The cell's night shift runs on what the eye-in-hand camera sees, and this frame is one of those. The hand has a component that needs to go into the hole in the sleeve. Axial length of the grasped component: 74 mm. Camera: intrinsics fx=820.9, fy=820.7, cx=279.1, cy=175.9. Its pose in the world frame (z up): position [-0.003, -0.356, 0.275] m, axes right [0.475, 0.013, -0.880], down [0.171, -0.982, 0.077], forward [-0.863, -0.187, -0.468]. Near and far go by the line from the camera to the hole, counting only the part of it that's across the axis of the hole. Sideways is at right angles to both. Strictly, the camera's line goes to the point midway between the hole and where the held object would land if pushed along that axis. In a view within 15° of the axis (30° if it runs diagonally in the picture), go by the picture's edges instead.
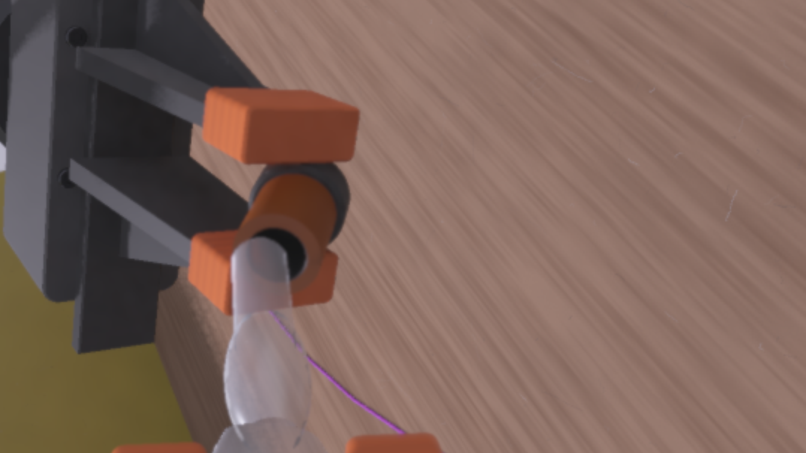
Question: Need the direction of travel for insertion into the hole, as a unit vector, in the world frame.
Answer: [-0.75, 0.21, -0.63]
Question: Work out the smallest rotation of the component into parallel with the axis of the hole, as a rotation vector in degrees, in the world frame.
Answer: [-10, -15, 6]
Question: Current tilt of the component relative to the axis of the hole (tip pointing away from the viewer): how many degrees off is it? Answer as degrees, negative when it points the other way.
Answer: -4
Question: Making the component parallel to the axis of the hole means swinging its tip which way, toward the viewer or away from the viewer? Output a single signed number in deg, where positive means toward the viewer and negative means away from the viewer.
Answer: -4
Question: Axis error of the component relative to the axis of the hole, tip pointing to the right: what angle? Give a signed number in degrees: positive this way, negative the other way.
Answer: -18
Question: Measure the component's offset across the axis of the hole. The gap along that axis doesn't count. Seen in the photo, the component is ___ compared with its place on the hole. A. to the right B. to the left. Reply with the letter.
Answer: B
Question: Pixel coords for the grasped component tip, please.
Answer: (259, 258)
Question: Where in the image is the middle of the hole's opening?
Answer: (276, 255)
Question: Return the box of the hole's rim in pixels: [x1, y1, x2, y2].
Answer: [247, 228, 306, 281]
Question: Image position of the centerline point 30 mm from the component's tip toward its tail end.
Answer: (270, 416)
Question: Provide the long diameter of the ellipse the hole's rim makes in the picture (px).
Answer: 60 px
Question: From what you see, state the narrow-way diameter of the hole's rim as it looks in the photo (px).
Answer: 52 px
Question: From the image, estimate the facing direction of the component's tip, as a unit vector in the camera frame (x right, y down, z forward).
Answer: [-0.07, -0.55, 0.83]
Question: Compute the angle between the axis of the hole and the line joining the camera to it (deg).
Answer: 31 degrees
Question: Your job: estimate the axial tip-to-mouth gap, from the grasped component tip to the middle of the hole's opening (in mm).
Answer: 2 mm
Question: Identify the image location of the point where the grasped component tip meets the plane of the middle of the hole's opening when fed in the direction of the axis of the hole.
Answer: (262, 252)
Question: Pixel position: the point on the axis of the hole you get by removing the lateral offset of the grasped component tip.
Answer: (273, 261)
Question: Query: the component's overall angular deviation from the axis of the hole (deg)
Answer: 19 degrees
